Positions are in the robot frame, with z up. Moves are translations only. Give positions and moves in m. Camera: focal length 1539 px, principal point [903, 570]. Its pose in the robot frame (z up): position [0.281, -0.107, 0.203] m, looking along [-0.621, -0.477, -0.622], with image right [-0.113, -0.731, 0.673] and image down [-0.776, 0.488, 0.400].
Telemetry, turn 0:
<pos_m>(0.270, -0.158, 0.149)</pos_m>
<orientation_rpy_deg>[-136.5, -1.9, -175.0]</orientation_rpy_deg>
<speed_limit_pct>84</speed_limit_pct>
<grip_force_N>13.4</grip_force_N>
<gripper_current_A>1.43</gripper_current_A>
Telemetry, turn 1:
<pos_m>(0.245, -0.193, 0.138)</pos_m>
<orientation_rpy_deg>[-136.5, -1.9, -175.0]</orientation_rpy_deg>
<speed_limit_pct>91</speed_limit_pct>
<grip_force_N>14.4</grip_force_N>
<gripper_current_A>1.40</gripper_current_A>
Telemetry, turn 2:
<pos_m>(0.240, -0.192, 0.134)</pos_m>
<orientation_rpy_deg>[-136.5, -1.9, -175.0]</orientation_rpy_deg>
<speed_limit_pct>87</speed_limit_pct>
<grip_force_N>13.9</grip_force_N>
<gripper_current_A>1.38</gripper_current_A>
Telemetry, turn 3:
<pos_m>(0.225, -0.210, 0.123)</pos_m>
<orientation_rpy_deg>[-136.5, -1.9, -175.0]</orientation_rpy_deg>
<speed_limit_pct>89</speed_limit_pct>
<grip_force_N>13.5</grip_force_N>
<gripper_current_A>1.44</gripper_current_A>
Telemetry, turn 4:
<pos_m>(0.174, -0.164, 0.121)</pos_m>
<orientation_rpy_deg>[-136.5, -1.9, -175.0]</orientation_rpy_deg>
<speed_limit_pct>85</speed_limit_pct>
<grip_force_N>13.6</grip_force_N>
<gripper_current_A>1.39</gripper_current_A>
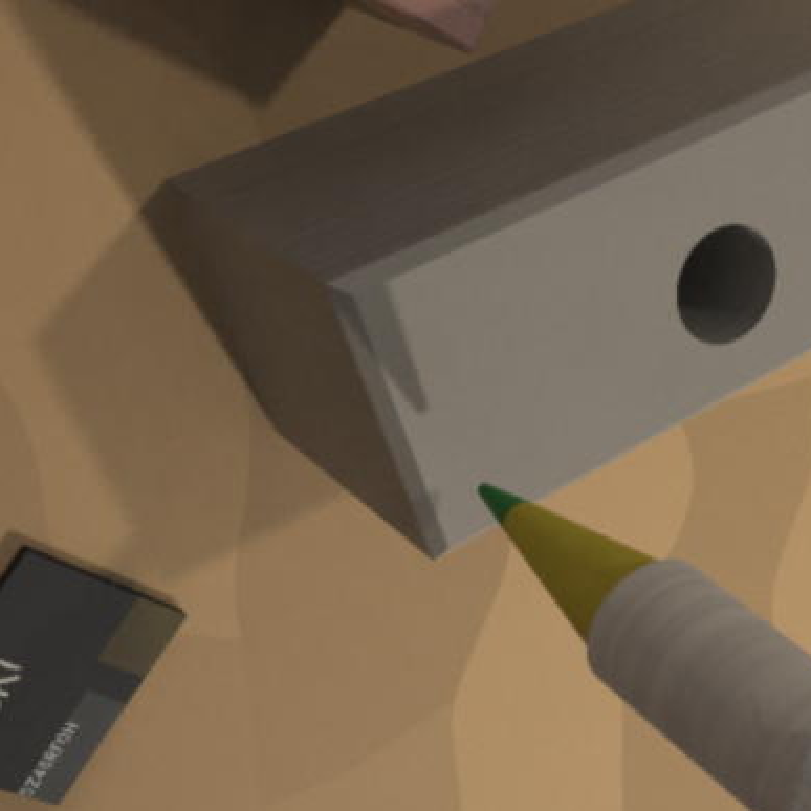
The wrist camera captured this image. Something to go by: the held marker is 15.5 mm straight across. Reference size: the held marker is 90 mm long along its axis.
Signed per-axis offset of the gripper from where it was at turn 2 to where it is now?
(-0.066, 0.028, -0.013)
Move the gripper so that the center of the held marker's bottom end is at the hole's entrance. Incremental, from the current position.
(0.005, -0.043, -0.007)
